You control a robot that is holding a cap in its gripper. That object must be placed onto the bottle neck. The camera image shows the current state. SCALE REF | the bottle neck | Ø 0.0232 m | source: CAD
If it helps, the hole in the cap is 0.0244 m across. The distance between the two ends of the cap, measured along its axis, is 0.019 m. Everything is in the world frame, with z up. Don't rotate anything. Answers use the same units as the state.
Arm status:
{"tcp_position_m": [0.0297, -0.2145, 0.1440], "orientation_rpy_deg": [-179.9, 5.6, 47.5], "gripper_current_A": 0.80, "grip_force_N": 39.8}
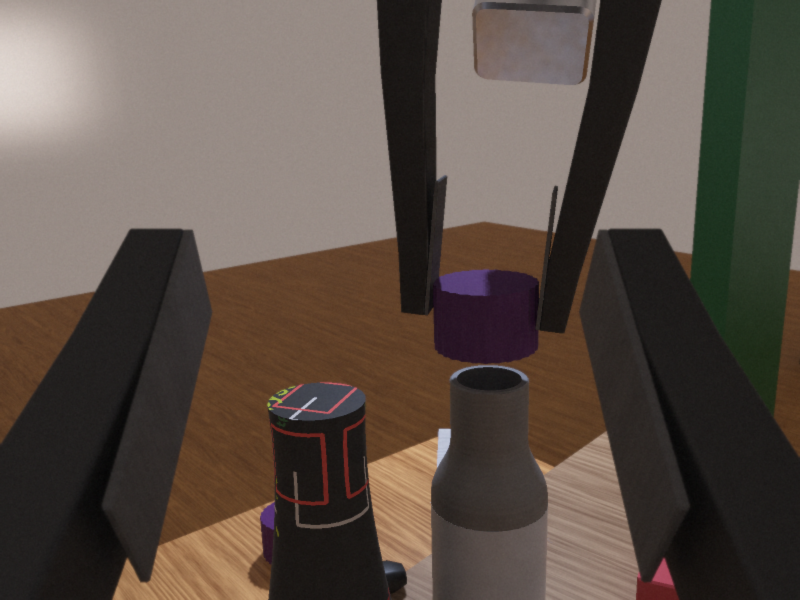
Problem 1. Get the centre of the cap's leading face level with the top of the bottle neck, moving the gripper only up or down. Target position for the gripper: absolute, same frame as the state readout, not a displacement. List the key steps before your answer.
Now at [0.0297, -0.2145, 0.1440]
Move by [0.0000, 0.0000, -0.0100]
x: 0.0297 + 0.0000 = 0.0297
y: -0.2145 + 0.0000 = -0.2145
z: 0.1440 - 0.0100 = 0.1340
Answer: [0.0297, -0.2145, 0.1340]

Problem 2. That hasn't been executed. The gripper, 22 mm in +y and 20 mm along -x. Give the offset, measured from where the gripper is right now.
[-0.0200, 0.0220, 0.0000]
